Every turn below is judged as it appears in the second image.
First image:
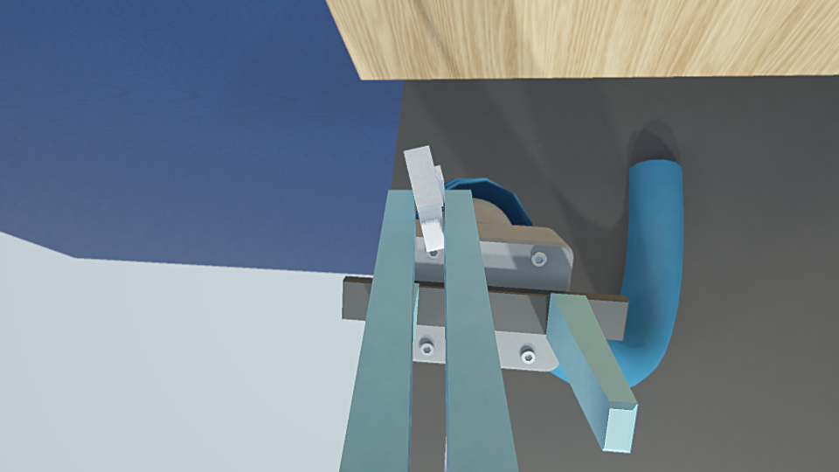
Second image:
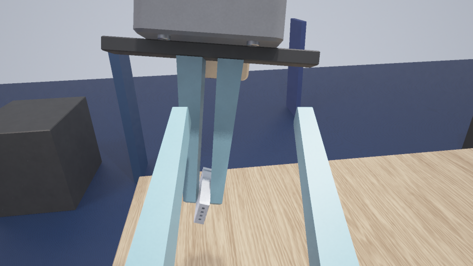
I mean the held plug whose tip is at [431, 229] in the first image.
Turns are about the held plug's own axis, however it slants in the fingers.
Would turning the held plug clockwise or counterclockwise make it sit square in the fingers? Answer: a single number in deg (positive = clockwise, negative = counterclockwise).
-13
